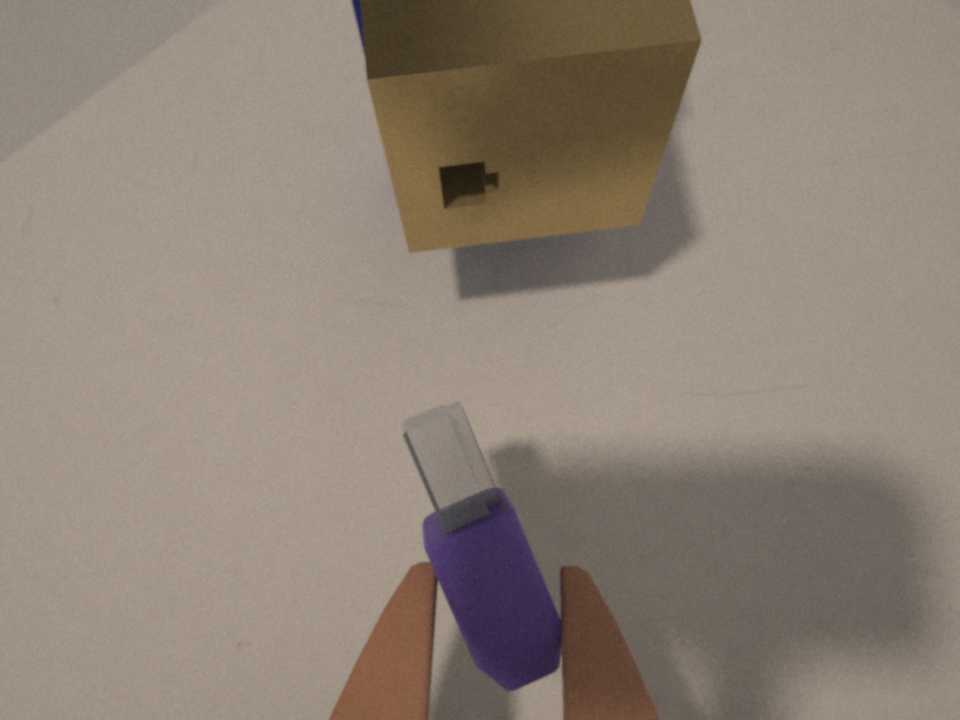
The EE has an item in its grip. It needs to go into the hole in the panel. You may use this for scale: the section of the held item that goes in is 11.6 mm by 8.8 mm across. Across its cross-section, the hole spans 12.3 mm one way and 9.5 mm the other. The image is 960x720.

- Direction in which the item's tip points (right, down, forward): [-0.38, -0.92, -0.10]
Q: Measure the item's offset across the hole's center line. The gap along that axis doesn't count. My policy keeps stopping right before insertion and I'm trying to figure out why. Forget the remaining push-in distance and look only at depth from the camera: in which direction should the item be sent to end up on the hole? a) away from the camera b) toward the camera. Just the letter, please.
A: a
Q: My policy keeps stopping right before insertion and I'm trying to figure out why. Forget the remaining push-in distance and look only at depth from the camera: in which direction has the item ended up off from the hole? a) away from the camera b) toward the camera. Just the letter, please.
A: b
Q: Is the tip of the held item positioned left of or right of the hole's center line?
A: Left
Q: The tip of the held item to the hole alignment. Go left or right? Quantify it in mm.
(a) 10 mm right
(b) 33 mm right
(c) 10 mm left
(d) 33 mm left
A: a
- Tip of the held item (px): (423, 417)
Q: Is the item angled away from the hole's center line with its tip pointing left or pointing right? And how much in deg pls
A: 16 deg left
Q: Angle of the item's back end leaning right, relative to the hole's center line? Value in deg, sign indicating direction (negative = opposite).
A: 16
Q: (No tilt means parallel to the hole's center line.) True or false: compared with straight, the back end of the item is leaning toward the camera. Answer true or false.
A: false
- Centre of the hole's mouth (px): (463, 186)
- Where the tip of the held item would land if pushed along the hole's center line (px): (400, 181)
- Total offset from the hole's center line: 11 mm
